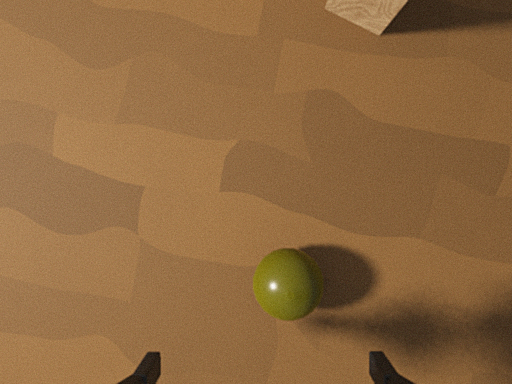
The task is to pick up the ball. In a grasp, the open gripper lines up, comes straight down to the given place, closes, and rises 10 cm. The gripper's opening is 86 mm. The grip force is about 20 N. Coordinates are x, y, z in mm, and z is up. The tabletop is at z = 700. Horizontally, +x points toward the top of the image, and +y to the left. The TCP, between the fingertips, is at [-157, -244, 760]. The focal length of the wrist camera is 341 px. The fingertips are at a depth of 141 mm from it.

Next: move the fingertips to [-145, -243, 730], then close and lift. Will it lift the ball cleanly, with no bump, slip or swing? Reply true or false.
false

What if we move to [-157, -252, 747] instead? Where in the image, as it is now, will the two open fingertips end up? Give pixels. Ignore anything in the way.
[185, 347] and [376, 347]
